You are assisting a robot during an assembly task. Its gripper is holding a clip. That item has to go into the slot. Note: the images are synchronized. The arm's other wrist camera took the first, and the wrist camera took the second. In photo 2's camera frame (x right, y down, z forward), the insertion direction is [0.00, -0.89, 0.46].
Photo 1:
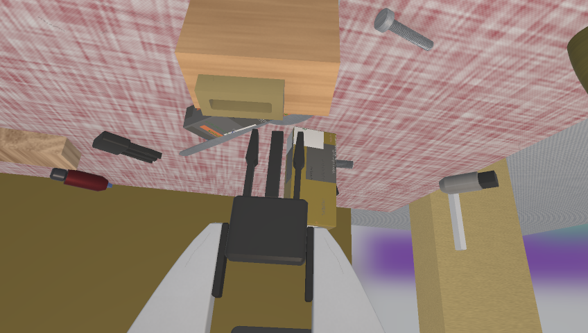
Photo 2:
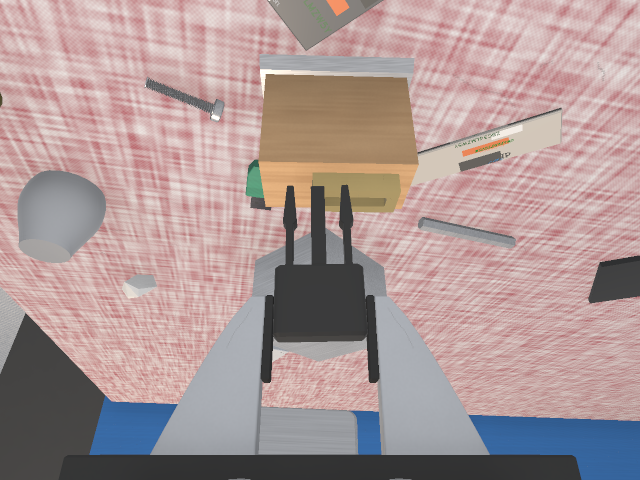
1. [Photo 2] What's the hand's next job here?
Shift the clip 13 mm to the right and 14 mm away from the viewer. Then slide it straight in.

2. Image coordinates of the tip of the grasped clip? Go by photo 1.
[278, 134]

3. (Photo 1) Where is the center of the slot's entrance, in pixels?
[241, 106]

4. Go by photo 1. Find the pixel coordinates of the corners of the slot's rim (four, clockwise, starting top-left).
[208, 99], [271, 103], [271, 113], [211, 109]

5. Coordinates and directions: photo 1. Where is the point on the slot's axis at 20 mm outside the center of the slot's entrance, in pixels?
[234, 150]

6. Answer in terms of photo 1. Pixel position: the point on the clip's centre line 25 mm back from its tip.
[272, 189]

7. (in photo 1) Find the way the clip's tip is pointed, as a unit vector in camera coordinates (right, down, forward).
[0.06, -0.89, 0.46]

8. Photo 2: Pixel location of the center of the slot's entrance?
[354, 201]

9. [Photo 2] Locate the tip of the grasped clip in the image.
[317, 189]

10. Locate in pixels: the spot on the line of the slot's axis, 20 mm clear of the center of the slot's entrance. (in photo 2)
[356, 249]

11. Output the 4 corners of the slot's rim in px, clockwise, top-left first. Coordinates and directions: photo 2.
[323, 196], [387, 198], [384, 206], [323, 205]

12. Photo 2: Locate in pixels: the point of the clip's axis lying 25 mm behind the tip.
[318, 255]

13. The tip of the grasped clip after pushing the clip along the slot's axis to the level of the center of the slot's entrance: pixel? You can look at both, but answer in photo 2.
[317, 182]

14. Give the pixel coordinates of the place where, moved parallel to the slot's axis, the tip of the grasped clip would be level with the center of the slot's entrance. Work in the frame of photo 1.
[278, 127]
